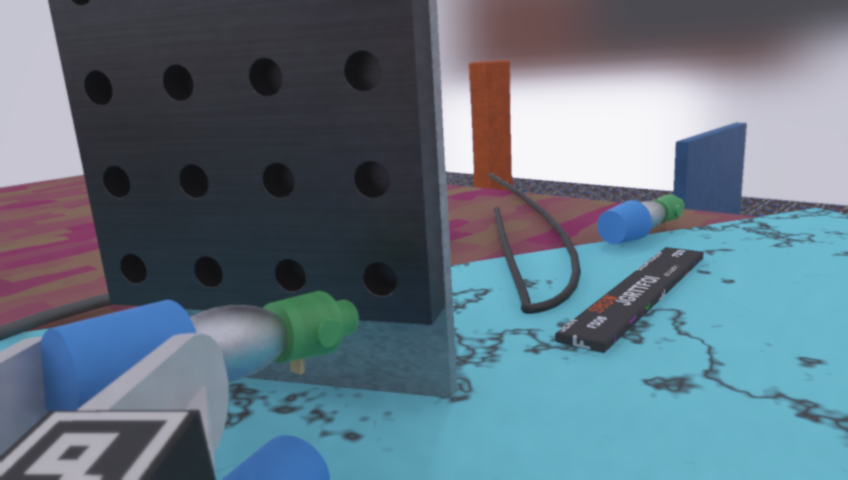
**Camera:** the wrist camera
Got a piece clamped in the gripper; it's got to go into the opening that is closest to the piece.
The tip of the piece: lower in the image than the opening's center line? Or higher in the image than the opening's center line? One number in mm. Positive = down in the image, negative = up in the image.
+2
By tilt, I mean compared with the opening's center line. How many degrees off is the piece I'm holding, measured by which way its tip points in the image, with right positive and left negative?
24°
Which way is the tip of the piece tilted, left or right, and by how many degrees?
Right, 24 degrees
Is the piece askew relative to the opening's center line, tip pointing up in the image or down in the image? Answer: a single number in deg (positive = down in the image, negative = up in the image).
+8
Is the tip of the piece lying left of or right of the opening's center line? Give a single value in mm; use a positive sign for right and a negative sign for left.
-1
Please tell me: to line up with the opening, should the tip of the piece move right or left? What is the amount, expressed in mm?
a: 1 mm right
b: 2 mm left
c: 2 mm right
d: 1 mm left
a
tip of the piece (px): (347, 317)
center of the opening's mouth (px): (379, 279)
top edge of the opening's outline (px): (379, 262)
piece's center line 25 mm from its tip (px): (246, 339)
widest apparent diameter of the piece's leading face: 35 px
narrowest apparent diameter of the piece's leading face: 23 px
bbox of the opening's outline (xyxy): [363, 262, 396, 296]
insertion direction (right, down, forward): [0.29, -0.27, 0.92]
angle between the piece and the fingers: 37 degrees
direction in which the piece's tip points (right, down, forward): [0.65, -0.07, 0.75]
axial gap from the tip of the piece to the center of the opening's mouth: 18 mm
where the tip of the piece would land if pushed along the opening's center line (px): (377, 288)
